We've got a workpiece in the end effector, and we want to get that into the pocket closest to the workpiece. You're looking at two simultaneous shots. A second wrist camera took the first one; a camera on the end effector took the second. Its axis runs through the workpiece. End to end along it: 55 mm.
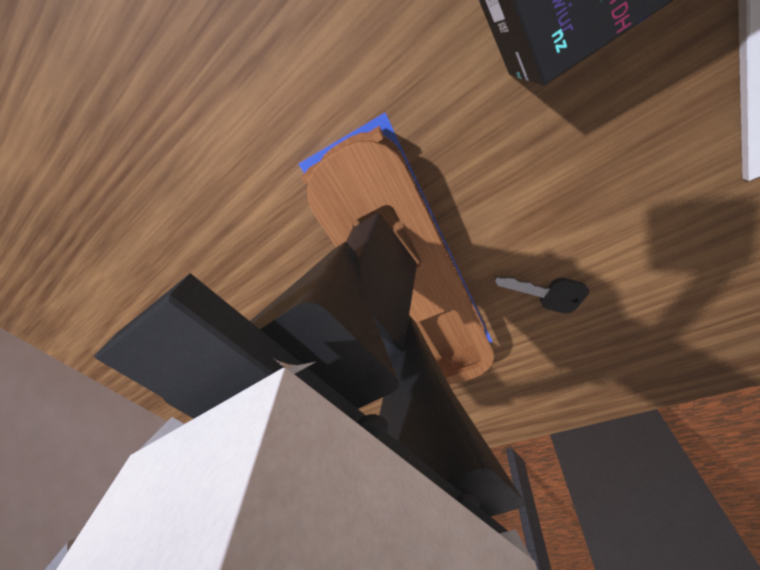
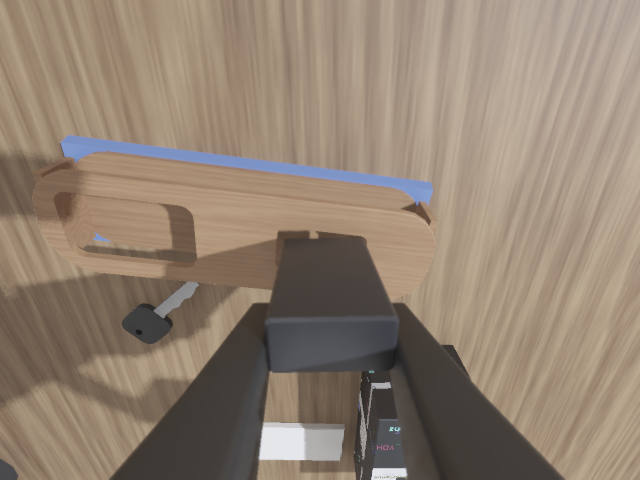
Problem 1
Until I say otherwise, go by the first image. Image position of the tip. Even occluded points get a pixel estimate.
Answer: [385, 246]

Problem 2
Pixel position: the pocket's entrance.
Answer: [388, 244]

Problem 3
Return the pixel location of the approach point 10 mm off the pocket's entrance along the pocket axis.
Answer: [388, 254]

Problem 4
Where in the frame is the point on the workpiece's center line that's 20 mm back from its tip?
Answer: [377, 271]

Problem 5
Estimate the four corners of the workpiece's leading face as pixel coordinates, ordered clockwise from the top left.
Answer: [353, 228], [378, 213], [416, 263], [390, 275]

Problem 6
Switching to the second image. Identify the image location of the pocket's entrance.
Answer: [320, 253]

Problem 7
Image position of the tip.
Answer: [323, 256]

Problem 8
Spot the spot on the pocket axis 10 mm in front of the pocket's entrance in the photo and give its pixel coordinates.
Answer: [320, 268]

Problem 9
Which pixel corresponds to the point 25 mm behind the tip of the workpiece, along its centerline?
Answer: [326, 287]

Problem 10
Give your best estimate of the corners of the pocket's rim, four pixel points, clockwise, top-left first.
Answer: [277, 226], [369, 237], [358, 277], [274, 268]

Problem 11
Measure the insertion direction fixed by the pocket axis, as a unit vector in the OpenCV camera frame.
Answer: [0.00, -0.54, 0.84]

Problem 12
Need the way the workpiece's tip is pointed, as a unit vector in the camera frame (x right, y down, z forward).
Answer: [-0.03, -0.36, 0.93]

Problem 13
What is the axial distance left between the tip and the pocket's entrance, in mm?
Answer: 3

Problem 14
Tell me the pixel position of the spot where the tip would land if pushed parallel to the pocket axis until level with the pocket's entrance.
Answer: [323, 252]

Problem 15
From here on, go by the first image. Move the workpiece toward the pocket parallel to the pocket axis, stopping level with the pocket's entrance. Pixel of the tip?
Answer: [385, 243]

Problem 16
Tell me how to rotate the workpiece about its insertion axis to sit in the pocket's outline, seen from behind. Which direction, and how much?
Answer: Clockwise, 8 degrees

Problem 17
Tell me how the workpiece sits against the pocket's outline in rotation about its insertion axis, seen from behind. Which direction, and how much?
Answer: Counterclockwise, 8 degrees

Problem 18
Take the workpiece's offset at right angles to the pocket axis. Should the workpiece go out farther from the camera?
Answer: Yes

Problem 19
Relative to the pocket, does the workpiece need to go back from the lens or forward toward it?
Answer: Back from the lens, 1 mm.

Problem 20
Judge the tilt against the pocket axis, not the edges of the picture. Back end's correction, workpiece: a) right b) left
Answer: a

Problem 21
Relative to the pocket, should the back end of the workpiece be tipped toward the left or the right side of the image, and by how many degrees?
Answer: Toward the right side, 10 degrees

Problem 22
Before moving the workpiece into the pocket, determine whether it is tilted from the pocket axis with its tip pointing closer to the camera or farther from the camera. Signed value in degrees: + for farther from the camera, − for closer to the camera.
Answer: -5

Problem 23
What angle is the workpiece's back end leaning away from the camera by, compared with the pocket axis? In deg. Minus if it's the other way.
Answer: 5
